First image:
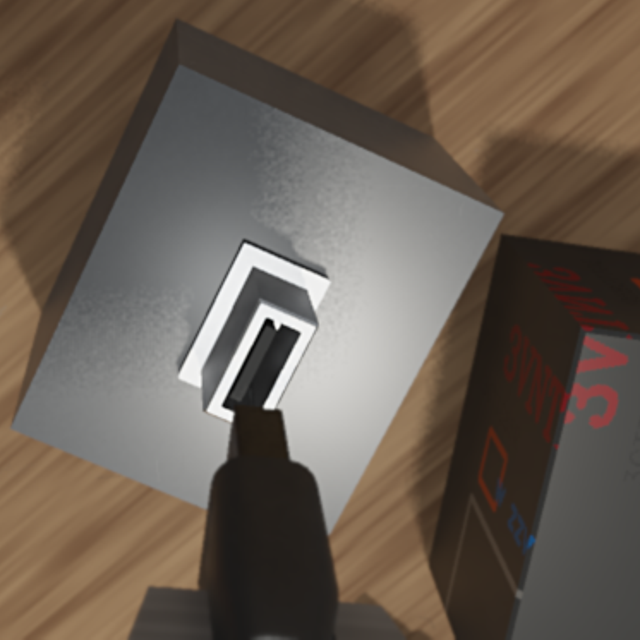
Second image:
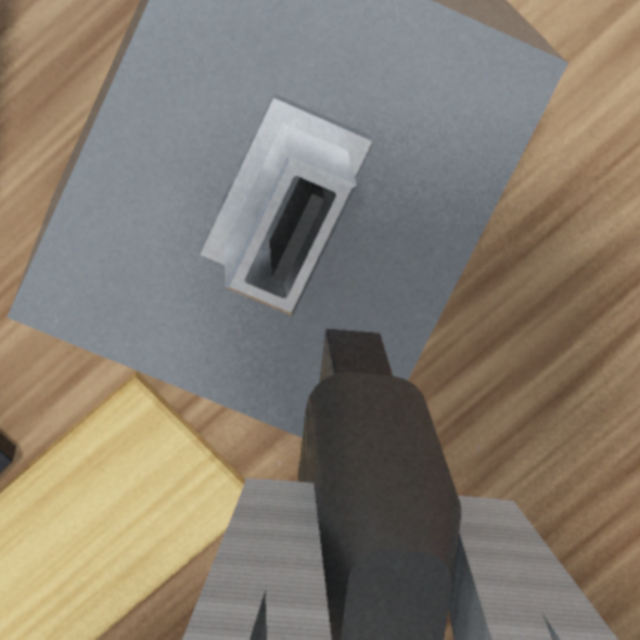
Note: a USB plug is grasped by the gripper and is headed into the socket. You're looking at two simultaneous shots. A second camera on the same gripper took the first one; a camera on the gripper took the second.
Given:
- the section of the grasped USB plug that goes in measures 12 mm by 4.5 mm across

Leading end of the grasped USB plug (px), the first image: [249, 465]
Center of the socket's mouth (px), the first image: [260, 369]
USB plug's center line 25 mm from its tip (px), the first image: [266, 626]
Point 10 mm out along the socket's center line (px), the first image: [267, 404]
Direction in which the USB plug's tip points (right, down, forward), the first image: [-0.01, -0.30, 0.95]
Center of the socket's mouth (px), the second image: [290, 237]
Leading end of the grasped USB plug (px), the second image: [344, 400]
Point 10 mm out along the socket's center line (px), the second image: [294, 272]
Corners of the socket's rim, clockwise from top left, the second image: [294, 174], [338, 193], [286, 300], [243, 281]
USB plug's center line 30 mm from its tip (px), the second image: [386, 596]
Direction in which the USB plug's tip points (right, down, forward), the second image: [-0.06, -0.19, 0.98]
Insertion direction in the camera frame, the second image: [-0.04, -0.22, 0.97]
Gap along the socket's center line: 31 mm
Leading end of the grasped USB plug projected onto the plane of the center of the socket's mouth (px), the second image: [322, 267]
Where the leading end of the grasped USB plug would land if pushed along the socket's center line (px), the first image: [233, 343]
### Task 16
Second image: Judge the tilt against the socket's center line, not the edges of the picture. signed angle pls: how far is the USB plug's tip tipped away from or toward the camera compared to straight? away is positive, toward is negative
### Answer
+2°
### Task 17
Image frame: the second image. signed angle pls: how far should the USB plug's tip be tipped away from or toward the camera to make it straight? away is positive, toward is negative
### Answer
-2°
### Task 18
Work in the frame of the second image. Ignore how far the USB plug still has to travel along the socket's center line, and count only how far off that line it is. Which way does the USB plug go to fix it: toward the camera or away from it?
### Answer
Toward the camera, 4 mm.
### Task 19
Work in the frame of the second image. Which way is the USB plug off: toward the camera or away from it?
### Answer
Away from the camera, 4 mm.
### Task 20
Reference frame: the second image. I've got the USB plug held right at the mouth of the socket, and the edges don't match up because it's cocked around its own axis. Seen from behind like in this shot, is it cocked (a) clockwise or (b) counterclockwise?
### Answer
b
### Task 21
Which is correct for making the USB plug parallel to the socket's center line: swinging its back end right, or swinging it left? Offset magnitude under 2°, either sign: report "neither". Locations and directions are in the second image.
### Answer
neither
